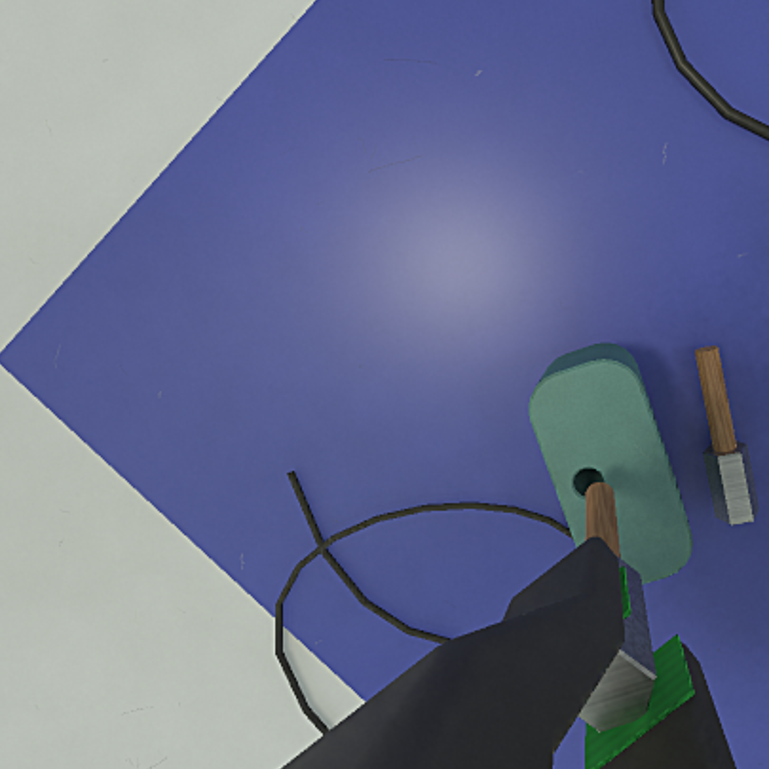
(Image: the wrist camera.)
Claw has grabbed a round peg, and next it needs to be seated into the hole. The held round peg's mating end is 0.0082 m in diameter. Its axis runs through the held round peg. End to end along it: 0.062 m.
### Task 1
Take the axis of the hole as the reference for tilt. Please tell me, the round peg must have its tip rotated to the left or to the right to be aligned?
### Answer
To the right.

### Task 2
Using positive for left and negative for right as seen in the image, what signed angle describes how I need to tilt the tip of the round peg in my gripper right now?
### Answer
-3°

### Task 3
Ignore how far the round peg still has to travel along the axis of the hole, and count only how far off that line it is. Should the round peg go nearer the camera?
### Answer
No

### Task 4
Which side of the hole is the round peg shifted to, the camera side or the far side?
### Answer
The camera side, 2.8 mm.

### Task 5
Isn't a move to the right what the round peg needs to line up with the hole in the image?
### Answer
No

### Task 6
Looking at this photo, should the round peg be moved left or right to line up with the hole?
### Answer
It should be moved left.

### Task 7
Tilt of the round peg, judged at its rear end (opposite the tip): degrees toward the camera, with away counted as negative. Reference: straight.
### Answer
-3°

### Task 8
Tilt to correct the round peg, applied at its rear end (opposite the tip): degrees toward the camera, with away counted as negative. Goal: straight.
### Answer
3°

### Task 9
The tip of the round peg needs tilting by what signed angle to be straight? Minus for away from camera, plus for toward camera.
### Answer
-3°
